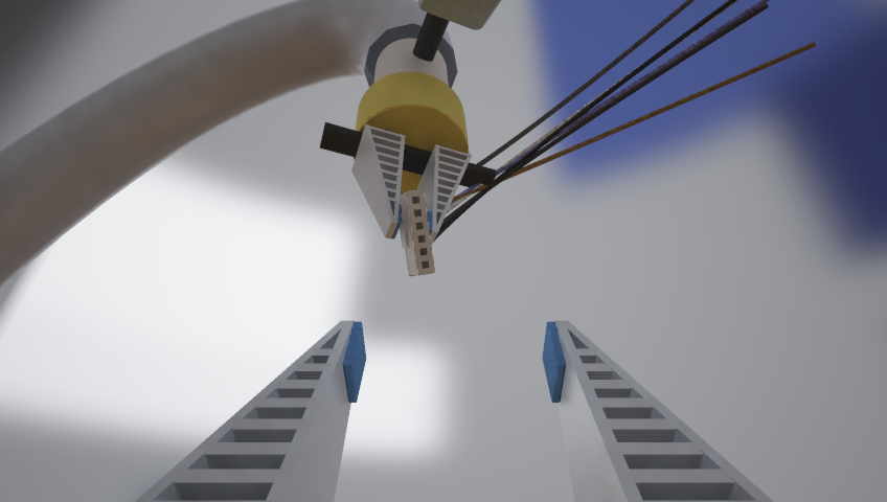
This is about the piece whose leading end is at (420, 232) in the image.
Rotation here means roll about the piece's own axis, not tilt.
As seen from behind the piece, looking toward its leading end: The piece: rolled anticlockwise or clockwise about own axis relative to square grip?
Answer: Clockwise
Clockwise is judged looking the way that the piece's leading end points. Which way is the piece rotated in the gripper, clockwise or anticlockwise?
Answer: Clockwise
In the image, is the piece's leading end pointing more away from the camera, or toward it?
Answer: Toward
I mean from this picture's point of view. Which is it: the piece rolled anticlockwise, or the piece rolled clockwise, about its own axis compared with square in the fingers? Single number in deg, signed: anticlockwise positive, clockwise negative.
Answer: 20
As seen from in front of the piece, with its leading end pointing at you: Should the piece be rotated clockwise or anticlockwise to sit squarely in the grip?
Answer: Clockwise
